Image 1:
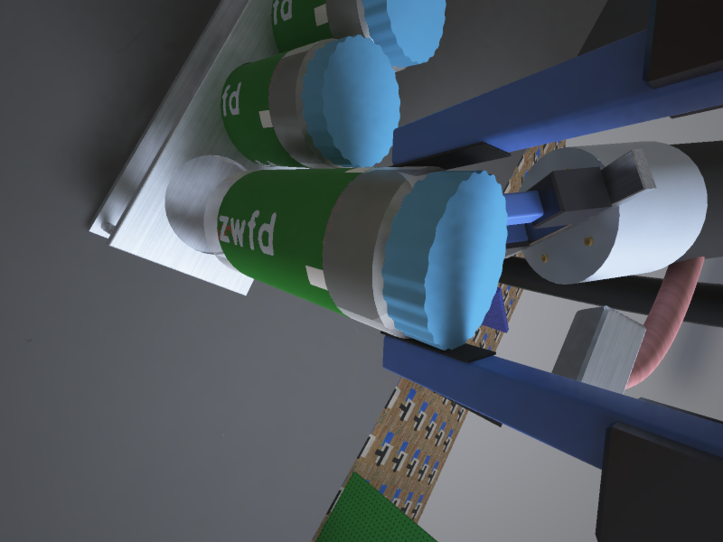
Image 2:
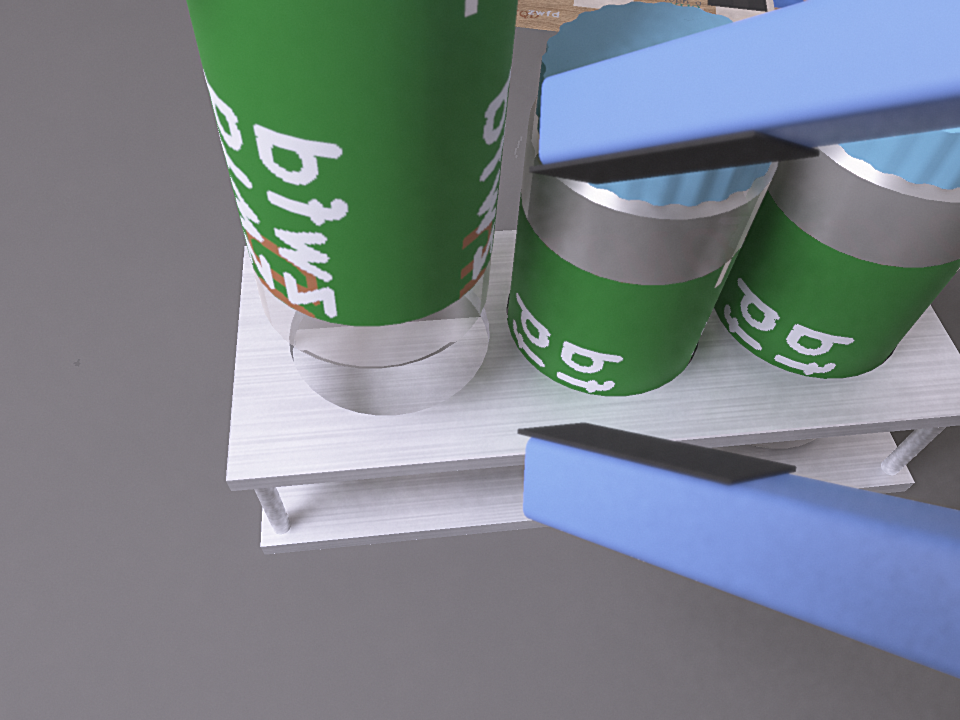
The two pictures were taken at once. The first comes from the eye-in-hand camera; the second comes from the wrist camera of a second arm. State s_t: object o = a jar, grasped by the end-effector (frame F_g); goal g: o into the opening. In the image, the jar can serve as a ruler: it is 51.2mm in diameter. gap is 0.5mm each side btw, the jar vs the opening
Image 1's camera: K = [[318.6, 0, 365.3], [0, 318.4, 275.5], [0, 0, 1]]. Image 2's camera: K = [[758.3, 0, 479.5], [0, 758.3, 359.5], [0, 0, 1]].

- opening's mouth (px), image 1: (219, 206)
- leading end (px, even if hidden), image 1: (255, 223)
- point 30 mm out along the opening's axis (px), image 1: (248, 213)
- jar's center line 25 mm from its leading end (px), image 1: (283, 229)
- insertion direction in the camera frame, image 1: [-0.75, -0.24, 0.62]
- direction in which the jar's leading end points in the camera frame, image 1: [-0.74, -0.20, 0.64]
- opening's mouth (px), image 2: (390, 330)
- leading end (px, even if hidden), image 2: (376, 284)
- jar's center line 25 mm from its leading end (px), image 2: (370, 199)
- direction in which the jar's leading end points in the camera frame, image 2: [-0.06, 0.61, 0.79]
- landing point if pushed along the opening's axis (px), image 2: (383, 353)
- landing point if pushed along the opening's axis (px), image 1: (229, 217)
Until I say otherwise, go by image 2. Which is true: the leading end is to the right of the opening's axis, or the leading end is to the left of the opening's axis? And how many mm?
left, 2.3 mm
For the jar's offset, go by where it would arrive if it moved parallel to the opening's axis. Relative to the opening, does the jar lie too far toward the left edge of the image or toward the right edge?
It lies too far toward the left edge.
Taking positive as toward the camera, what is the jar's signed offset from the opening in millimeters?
+7.2 mm
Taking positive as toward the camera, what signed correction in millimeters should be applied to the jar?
-7.2 mm
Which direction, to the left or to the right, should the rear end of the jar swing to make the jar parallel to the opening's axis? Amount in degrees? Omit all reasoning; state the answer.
left, 2°
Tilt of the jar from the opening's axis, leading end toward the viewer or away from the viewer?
toward
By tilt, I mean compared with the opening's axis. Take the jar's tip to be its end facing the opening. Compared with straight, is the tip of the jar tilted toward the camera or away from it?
The tip is tilted 2° toward the camera.
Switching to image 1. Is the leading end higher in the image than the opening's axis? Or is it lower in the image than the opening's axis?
lower
